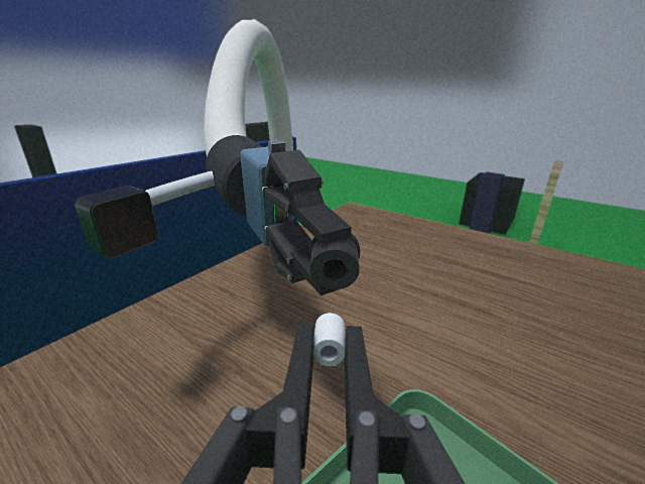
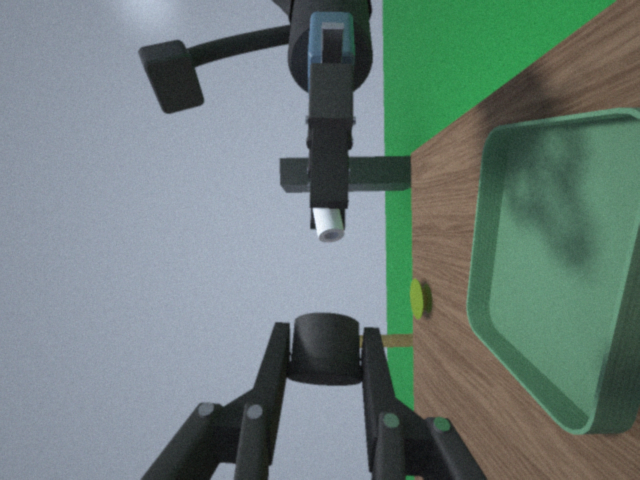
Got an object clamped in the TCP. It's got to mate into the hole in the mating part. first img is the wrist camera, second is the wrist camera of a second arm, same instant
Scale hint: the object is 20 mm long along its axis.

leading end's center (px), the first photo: [330, 326]
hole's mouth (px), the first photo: [334, 270]
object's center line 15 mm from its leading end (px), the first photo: [329, 345]
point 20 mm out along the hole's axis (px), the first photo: [334, 291]
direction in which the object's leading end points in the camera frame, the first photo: [0.04, -0.31, 0.95]
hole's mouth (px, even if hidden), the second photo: [326, 323]
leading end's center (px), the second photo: [331, 235]
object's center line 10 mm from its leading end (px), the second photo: [328, 219]
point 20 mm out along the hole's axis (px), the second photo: [328, 282]
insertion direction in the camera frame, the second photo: [-0.06, 0.85, -0.52]
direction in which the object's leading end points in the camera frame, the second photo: [0.16, 0.85, -0.51]
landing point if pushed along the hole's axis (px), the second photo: [327, 321]
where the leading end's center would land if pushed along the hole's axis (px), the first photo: [331, 270]

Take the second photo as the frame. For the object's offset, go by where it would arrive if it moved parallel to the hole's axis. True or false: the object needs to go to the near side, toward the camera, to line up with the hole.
False

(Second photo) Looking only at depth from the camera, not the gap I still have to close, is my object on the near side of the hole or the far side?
It's on the near side.

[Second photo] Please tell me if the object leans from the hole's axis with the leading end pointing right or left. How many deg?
12° right

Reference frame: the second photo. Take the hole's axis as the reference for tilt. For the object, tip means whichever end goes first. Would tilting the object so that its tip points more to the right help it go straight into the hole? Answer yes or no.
no
